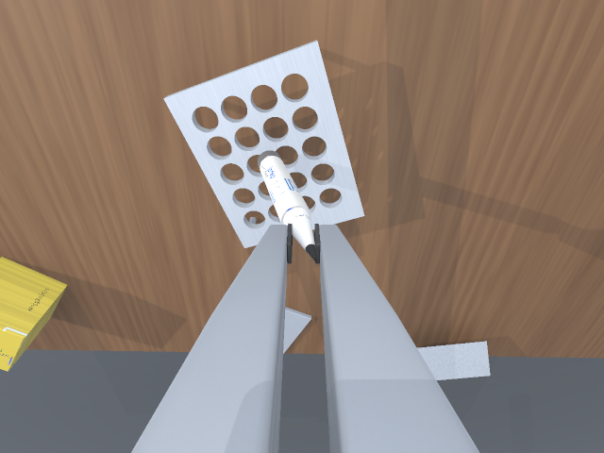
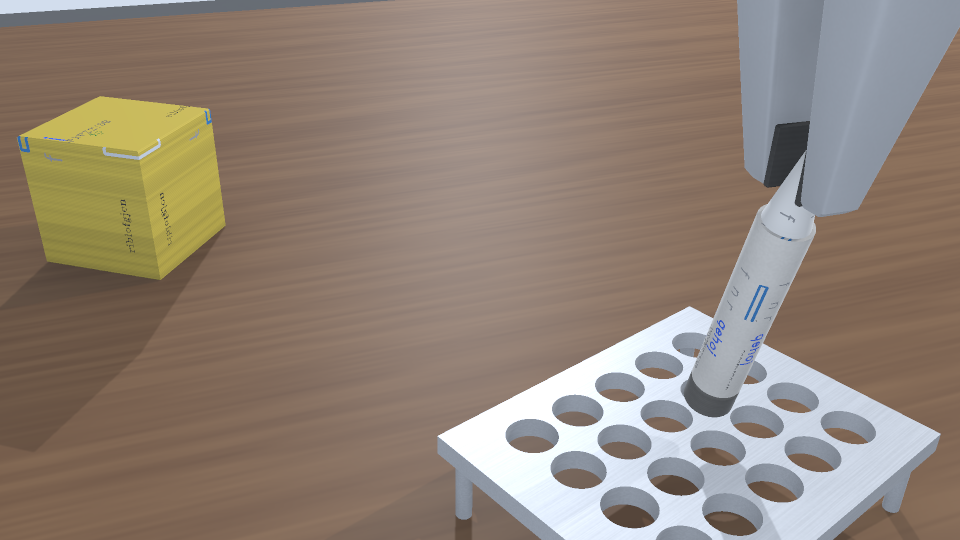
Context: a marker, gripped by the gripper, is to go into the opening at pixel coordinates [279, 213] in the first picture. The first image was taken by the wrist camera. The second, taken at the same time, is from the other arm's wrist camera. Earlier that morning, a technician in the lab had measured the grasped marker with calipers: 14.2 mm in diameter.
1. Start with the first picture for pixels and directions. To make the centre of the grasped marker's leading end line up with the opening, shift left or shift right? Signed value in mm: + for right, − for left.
11.3
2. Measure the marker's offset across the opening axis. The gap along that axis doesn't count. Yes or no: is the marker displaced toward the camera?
Yes
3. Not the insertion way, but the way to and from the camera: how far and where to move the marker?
41.6 mm farther from the camera
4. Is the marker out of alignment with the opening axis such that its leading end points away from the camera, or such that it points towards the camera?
Away
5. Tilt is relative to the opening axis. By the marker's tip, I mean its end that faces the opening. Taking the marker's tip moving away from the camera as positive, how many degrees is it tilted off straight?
3°
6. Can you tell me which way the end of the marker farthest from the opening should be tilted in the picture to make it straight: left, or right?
Left
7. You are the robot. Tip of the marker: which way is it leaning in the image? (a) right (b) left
b
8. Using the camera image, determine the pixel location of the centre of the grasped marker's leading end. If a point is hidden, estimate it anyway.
(268,160)
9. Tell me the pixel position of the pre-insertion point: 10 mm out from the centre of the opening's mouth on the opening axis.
(278,220)
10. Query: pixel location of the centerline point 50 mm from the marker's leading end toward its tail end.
(287,200)
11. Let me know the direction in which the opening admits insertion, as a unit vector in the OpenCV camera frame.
[0.00, -0.56, 0.83]
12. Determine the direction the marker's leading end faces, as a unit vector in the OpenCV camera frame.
[-0.26, -0.54, 0.80]
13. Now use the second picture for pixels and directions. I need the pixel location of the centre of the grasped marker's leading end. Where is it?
(707,399)
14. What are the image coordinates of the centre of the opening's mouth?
(578,469)
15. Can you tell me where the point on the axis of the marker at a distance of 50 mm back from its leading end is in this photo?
(762,274)
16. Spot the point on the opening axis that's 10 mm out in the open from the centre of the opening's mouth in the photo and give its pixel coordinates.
(580,440)
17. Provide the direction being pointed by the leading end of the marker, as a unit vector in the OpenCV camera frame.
[-0.11, 0.73, 0.68]
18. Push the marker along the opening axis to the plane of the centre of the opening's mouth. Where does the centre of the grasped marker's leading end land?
(702,425)
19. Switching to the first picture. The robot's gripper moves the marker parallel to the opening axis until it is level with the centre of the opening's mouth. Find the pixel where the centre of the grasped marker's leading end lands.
(270,154)
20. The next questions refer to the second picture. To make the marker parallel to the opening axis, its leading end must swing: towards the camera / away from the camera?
Towards
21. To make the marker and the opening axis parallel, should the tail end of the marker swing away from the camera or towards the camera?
Away
